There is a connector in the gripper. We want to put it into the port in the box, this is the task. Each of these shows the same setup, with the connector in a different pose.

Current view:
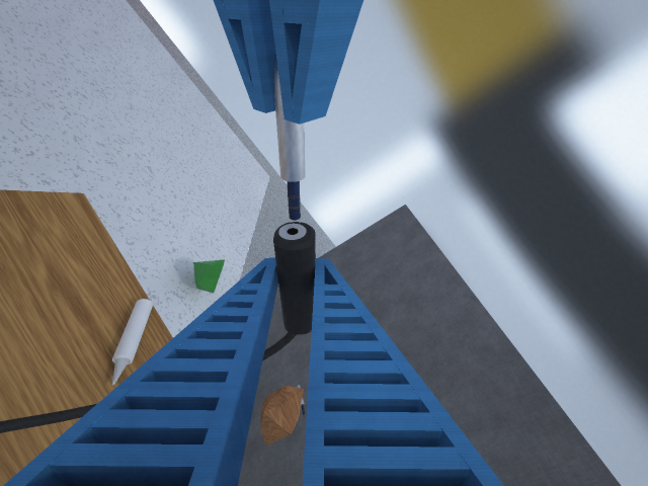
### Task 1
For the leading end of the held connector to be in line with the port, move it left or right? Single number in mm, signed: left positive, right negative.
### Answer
1.0
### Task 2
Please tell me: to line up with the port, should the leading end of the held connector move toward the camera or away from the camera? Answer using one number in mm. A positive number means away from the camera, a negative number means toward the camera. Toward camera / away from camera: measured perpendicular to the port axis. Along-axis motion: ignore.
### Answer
6.9
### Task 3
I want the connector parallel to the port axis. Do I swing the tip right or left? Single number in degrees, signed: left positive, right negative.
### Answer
-1
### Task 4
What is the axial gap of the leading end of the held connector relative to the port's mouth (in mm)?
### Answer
10.1 mm

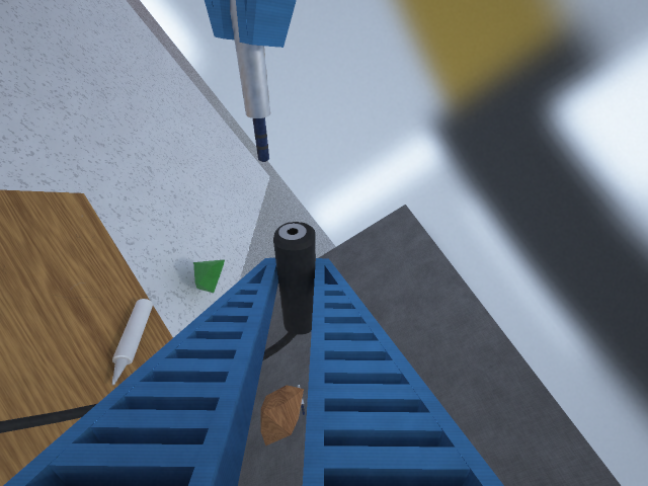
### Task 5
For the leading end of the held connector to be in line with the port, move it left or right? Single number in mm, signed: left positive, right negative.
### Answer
-6.9
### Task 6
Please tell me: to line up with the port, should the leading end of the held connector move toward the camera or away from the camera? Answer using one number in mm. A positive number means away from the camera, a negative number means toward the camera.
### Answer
-6.7
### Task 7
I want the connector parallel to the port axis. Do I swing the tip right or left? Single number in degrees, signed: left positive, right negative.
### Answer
0
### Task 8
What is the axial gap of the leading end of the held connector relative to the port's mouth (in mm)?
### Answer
23.4 mm

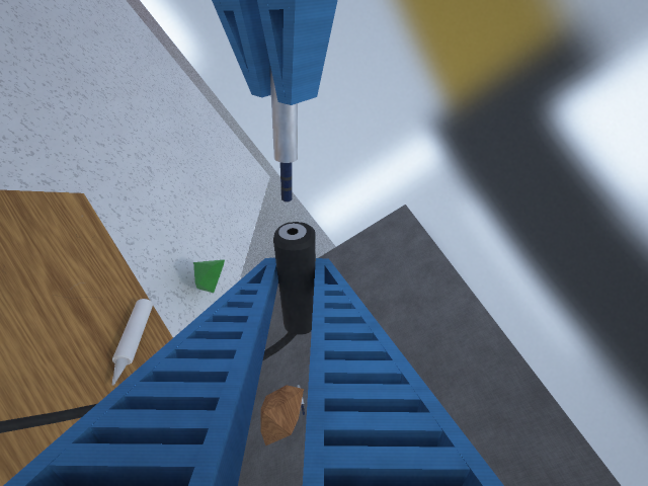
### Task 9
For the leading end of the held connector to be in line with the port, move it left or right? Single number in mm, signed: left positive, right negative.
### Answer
-1.1
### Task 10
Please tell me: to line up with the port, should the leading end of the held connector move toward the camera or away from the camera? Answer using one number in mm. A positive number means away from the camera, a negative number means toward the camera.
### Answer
-0.7
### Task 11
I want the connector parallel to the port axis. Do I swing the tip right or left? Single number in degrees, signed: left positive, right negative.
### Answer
-3
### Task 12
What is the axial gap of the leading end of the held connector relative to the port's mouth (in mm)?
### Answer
12.0 mm

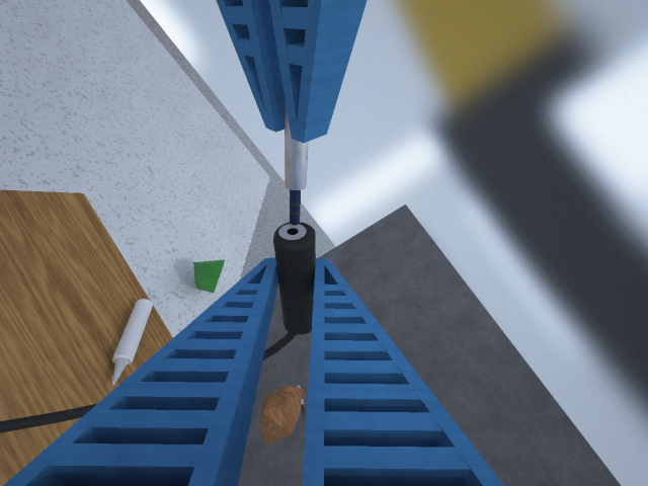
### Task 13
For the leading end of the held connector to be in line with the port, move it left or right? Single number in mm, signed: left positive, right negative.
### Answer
0.8
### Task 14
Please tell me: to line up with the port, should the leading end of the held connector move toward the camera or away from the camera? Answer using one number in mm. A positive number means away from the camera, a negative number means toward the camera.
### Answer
-0.6
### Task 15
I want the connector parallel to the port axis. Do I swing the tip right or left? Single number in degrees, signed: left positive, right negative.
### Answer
-4
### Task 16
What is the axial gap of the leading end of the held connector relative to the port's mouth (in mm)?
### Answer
2.9 mm

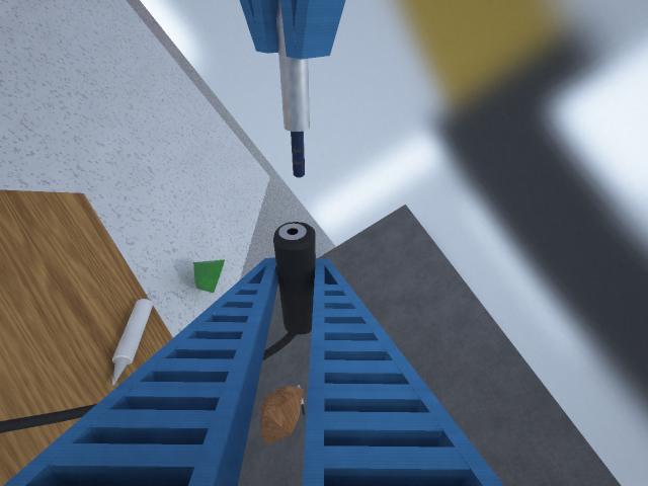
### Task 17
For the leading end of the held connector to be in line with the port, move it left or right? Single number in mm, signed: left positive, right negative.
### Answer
3.1
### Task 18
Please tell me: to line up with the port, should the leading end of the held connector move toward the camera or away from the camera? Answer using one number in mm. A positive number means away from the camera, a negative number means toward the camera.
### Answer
1.6
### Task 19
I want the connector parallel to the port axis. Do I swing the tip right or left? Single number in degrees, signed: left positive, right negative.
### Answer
0
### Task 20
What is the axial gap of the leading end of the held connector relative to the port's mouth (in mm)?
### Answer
21.5 mm

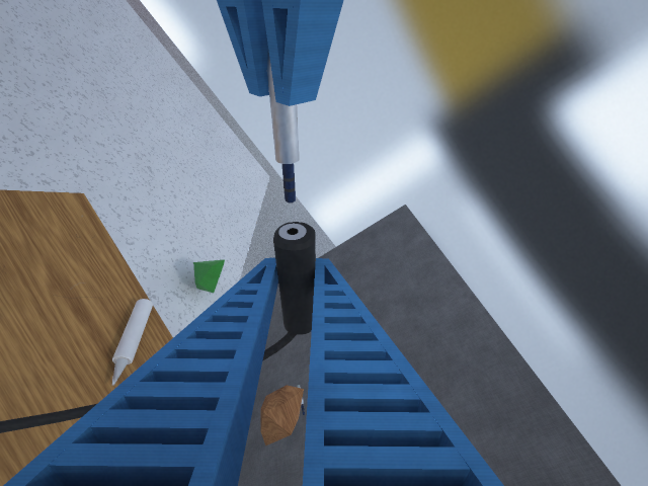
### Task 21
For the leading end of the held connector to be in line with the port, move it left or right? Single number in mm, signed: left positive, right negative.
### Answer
0.0
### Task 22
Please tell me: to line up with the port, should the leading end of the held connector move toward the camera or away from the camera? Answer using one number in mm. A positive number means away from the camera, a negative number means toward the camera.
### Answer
0.0
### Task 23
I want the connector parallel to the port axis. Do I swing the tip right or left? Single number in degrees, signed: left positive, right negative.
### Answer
0
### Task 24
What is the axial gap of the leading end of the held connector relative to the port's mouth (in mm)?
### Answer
12.0 mm

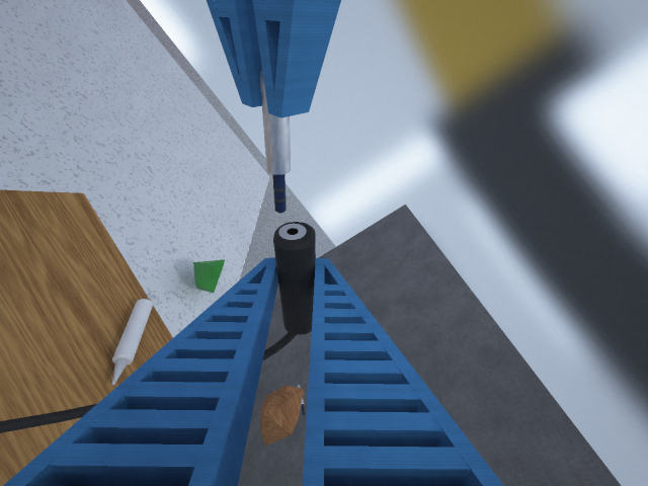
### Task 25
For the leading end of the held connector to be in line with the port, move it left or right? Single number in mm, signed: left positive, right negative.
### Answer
-3.3
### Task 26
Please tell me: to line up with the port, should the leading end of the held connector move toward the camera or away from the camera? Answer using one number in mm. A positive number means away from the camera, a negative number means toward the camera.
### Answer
2.3
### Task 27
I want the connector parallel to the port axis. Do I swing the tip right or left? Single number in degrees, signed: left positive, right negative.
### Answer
-2
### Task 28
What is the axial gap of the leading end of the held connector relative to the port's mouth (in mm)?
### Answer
10.1 mm

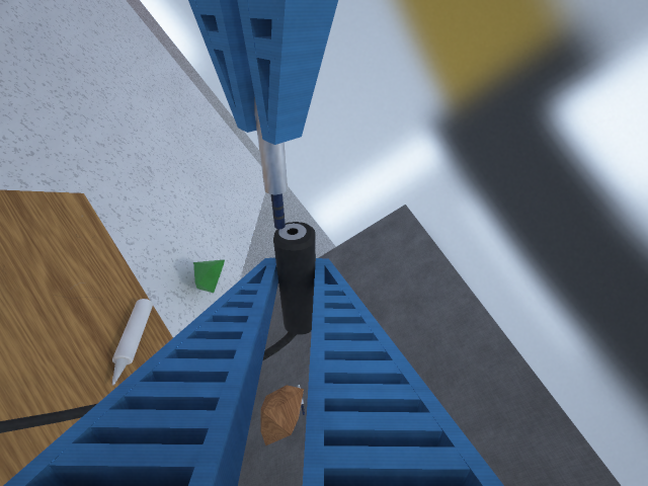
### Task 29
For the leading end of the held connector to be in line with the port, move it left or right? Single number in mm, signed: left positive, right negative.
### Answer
-4.0
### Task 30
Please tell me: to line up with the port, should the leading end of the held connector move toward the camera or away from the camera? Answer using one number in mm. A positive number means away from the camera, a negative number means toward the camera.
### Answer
3.0
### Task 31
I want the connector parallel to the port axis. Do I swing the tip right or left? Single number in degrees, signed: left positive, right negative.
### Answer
0
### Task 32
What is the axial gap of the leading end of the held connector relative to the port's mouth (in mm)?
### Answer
4.3 mm
